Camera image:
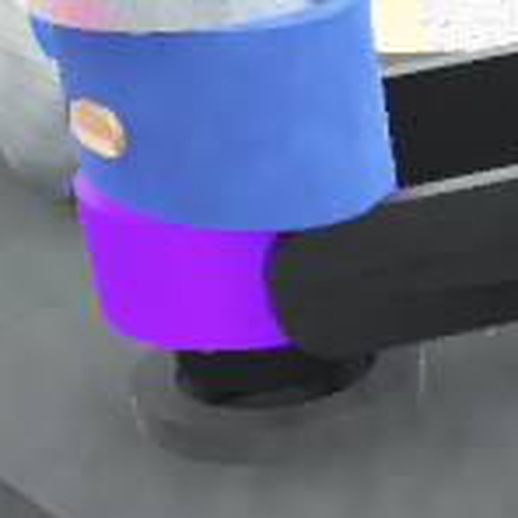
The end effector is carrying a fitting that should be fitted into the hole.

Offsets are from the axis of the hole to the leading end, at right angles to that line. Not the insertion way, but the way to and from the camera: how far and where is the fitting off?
8.7 mm too close to the camera
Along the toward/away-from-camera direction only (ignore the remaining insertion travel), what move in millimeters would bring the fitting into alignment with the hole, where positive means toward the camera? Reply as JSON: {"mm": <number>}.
{"mm": -8.7}
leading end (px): (267, 354)
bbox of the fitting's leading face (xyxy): [182, 318, 353, 392]
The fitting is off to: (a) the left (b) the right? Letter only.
a
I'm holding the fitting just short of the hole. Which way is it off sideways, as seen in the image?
Left.
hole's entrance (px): (276, 364)
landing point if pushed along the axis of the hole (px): (274, 389)
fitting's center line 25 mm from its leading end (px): (238, 191)
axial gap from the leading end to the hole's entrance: 5.7 mm
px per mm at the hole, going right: 6.7
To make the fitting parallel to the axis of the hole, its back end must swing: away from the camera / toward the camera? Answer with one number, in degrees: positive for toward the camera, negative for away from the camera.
0
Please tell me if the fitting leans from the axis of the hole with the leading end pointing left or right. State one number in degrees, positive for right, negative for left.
0
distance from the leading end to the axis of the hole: 8.8 mm
